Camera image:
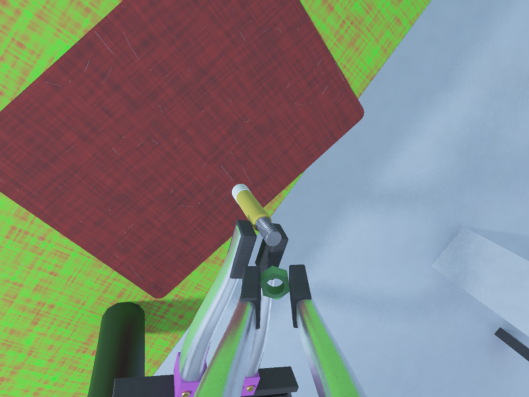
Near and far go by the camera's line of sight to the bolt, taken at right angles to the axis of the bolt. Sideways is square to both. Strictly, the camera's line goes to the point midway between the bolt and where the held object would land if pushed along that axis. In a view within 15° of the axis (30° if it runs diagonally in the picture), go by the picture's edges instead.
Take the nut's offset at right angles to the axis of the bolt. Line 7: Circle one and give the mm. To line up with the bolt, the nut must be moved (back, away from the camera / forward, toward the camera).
Forward, toward the camera, 17.7 mm
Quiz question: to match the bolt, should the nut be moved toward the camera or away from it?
Toward it
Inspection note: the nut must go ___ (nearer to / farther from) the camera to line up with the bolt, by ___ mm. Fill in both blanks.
Nearer to, 17.7 mm
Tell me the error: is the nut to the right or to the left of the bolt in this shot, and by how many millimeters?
To the left, 9.7 millimeters
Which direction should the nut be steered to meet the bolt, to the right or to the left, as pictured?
It should be steered to the right.
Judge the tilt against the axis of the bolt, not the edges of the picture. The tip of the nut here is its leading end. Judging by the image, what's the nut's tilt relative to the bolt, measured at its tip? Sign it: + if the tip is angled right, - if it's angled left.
14°
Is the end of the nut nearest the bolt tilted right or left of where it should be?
right
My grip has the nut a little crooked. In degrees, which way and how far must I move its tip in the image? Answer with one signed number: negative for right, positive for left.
14°
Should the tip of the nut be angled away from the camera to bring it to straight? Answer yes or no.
no
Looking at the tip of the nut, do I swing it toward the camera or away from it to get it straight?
Toward
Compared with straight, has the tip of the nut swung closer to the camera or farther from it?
farther
